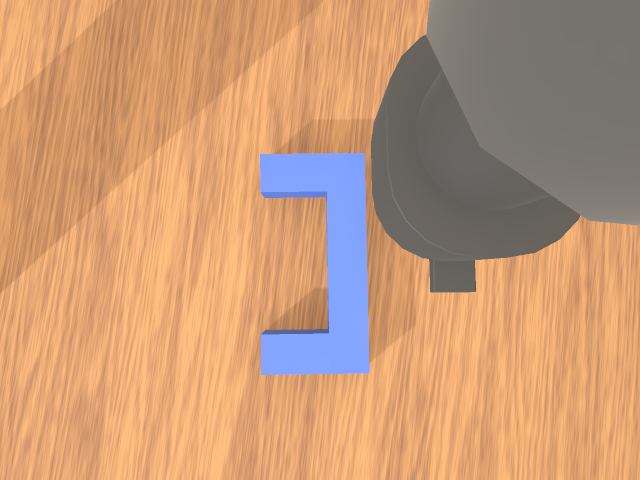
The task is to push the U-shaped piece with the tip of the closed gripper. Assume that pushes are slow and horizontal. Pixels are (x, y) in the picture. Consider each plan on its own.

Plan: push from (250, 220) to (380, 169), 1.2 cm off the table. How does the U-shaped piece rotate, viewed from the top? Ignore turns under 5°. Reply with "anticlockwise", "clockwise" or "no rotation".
clockwise

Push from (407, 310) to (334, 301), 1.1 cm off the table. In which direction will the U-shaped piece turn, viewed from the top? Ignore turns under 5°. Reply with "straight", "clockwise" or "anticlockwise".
clockwise

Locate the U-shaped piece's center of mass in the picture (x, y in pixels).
(326, 262)

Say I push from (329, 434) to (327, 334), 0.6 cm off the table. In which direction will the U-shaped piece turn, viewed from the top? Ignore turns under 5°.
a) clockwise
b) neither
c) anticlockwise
b

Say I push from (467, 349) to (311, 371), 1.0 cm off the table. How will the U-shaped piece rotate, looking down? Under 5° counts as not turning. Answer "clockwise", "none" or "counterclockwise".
clockwise

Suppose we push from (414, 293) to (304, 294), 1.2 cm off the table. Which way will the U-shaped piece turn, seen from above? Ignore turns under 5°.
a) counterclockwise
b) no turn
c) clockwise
c

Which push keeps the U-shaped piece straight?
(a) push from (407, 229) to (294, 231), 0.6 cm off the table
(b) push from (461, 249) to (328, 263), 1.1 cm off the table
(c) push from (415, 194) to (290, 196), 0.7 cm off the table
(b)

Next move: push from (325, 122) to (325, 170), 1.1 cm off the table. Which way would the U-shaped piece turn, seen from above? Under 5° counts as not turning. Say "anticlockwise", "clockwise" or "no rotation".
no rotation

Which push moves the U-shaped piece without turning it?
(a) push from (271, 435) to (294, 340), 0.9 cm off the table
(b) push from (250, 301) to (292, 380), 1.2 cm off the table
(a)

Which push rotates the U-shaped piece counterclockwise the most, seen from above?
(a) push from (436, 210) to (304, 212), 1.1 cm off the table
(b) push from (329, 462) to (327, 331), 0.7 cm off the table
(a)

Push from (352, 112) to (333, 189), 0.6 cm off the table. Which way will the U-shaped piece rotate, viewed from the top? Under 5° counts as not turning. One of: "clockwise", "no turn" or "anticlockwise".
no turn

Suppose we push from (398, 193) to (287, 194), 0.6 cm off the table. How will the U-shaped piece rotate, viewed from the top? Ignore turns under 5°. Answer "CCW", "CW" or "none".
CCW
